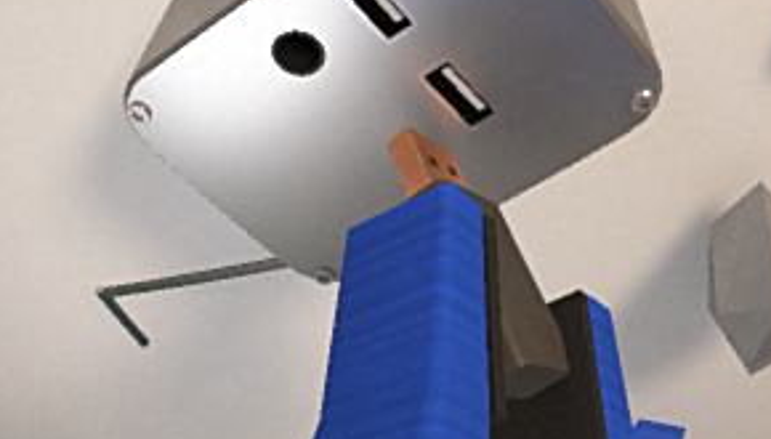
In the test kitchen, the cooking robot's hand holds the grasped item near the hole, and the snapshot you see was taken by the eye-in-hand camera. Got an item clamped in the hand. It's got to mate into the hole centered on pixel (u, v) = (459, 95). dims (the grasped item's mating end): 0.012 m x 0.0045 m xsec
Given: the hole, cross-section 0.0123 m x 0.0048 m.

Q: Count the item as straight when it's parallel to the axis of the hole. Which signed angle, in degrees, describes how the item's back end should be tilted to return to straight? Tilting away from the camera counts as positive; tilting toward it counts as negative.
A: -14°
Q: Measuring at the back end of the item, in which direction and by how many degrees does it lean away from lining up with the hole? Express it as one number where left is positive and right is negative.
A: -20°
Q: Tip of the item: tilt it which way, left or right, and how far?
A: 20° to the right
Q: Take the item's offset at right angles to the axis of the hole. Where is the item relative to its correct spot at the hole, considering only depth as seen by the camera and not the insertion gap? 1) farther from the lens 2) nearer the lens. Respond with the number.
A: 1
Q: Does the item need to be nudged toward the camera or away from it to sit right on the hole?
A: Toward it
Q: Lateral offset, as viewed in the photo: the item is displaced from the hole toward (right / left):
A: Left
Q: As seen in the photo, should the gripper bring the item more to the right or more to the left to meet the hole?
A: It should bring it more to the right.
